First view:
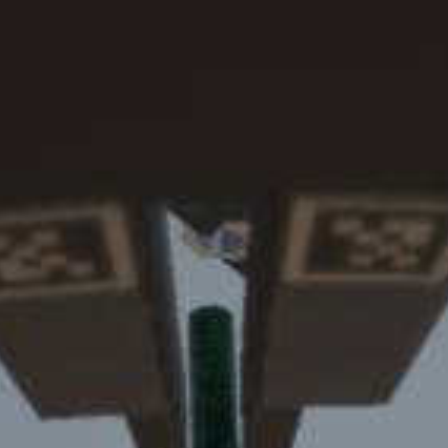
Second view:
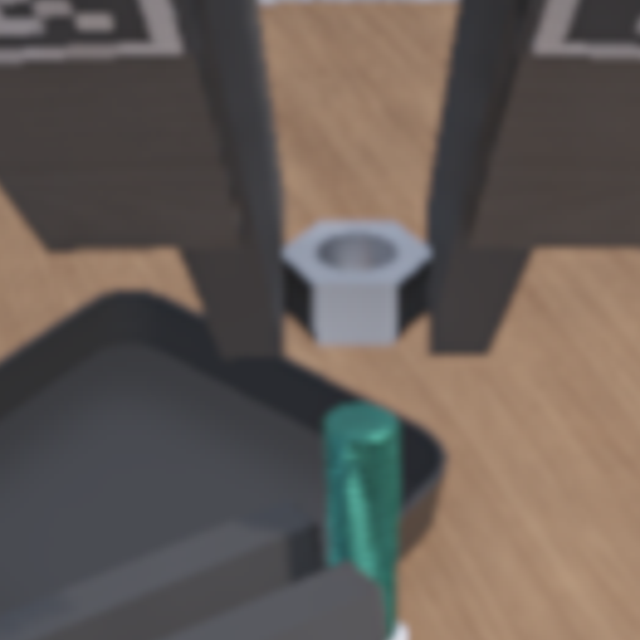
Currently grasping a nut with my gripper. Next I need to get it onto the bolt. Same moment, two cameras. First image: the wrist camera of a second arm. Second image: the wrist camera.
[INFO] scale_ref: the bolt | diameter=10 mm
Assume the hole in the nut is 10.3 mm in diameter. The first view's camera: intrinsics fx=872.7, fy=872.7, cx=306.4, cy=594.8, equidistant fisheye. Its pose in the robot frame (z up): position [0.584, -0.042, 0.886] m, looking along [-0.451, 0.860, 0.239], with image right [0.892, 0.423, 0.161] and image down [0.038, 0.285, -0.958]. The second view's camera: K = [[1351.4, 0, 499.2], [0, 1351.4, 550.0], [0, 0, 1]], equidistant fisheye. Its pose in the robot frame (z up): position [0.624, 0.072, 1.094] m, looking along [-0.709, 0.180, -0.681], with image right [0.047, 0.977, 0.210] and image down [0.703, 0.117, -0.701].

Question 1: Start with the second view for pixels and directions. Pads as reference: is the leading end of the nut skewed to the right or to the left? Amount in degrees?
0 degrees
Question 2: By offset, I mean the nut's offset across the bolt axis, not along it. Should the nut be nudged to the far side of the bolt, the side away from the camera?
Yes
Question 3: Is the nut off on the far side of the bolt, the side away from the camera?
No
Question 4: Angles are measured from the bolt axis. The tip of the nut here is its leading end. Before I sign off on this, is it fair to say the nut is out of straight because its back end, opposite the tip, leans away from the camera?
No
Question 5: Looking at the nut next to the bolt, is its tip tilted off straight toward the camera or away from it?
Its tip is tilted off away from the camera.
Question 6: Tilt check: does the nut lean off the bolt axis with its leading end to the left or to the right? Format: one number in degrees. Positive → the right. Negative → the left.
-1
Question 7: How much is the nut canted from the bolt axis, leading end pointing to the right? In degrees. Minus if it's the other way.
-1
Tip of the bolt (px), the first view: [210, 315]
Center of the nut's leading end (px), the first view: [221, 241]
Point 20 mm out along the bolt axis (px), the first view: [208, 236]
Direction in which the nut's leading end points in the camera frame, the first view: [-0.03, 0.99, -0.14]
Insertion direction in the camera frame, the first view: [0.07, 0.98, -0.17]
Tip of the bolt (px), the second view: [360, 420]
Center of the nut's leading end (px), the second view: [356, 312]
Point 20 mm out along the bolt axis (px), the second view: [359, 280]
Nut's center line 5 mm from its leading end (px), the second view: [356, 276]
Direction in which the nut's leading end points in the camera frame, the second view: [-0.06, 0.76, 0.65]
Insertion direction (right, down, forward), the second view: [-0.04, 0.82, 0.57]
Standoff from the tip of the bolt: 17 mm
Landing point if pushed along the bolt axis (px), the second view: [358, 433]
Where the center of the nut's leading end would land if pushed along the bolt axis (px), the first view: [224, 310]
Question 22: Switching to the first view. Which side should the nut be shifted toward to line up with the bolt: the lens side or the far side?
the far side
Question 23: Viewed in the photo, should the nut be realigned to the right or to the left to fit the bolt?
Left
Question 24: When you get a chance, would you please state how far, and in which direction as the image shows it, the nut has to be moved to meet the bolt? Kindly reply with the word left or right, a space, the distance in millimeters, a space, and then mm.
left 3 mm
